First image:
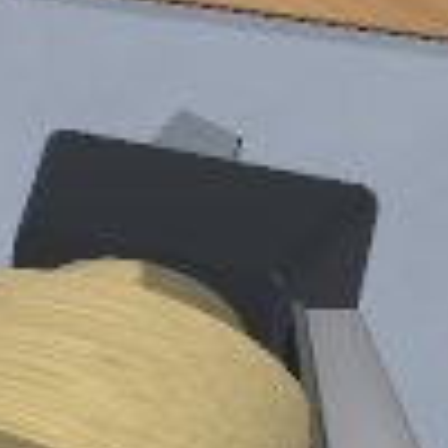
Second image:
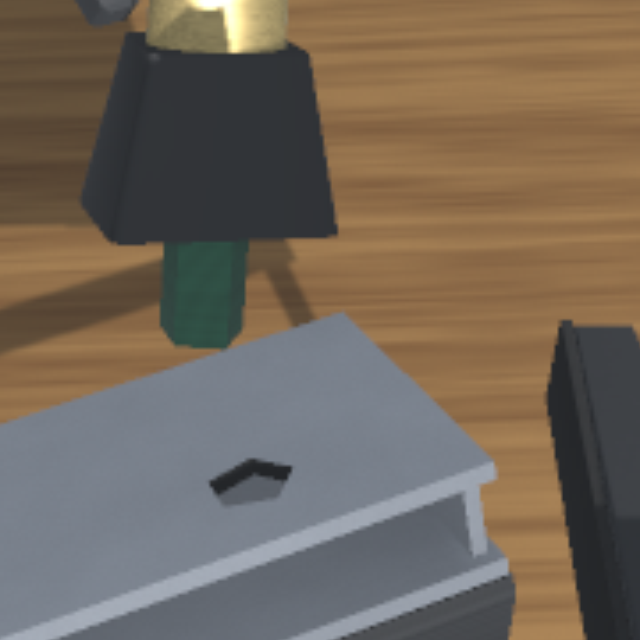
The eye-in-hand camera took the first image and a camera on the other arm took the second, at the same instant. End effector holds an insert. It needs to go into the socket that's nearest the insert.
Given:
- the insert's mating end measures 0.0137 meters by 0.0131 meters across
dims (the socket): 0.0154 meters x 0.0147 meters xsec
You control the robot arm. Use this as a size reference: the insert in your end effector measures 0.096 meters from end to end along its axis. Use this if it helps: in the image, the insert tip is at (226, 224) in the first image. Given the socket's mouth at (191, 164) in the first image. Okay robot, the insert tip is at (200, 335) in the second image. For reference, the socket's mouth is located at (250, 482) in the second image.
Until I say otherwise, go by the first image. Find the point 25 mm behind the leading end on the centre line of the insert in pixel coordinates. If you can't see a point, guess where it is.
(184, 274)

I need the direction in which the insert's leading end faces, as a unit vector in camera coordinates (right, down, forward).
[0.27, -0.33, 0.90]

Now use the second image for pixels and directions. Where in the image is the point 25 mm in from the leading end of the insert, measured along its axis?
(208, 187)

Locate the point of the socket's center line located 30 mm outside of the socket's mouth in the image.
(215, 331)

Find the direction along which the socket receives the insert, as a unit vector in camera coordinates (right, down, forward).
[0.18, 0.85, 0.50]

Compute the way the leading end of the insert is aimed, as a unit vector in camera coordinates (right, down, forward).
[-0.08, 0.90, 0.42]

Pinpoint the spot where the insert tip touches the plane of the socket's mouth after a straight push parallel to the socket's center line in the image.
(236, 485)

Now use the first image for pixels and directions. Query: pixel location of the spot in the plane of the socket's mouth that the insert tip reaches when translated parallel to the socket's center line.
(207, 170)

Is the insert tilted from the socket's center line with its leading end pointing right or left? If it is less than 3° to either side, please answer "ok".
Right

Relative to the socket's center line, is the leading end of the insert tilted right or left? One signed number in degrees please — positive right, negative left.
16

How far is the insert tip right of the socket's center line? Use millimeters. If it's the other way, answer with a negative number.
2.3

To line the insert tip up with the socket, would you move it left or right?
Left

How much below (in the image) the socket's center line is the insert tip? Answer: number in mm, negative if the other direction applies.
0.9

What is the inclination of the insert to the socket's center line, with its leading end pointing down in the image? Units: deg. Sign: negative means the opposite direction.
2

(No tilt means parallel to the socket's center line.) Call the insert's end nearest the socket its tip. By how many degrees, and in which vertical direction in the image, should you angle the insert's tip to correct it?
2° up
